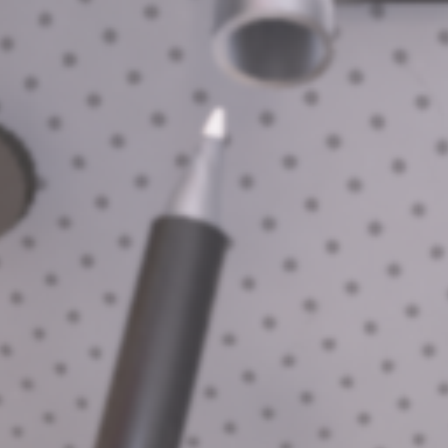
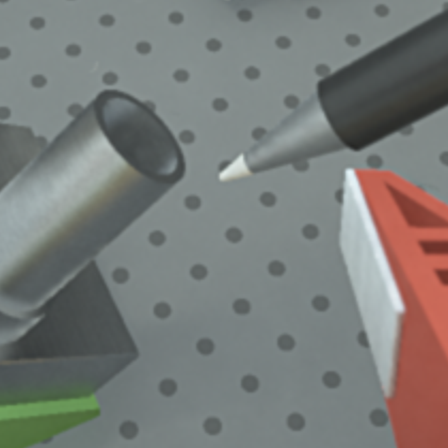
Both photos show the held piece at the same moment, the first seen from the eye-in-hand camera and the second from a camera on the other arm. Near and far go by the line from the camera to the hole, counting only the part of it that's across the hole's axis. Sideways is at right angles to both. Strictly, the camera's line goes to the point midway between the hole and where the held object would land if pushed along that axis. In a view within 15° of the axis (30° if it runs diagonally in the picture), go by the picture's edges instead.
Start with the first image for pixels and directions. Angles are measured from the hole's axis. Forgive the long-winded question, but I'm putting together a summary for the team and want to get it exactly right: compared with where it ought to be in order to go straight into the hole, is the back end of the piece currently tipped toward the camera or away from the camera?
Away
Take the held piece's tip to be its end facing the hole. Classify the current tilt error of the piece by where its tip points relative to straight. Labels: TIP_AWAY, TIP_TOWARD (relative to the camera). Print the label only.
TIP_TOWARD
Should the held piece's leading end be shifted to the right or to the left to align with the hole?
right
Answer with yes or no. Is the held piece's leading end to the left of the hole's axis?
yes
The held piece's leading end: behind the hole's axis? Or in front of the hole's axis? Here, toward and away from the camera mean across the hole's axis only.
behind
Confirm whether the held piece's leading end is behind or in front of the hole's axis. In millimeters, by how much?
behind, 14 mm
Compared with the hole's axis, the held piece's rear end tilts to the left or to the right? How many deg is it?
left, 10°
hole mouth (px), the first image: (274, 50)
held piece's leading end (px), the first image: (219, 110)
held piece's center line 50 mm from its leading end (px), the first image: (162, 344)
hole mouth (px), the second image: (140, 135)
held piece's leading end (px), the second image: (221, 178)
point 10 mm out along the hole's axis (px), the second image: (174, 103)
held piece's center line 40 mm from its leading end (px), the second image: (399, 83)
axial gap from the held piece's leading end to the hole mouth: 4 mm
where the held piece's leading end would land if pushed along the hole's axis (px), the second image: (207, 190)
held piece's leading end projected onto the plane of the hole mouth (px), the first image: (219, 94)
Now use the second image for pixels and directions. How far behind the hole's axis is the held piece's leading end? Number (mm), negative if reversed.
5
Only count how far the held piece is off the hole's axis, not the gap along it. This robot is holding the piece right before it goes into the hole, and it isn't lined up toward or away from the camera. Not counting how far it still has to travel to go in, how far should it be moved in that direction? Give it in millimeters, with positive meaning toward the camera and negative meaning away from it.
+5 mm
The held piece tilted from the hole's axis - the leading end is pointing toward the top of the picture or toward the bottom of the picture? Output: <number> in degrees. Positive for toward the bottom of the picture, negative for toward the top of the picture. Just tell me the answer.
-12
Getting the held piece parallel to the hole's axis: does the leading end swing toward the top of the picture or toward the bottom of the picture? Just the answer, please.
down
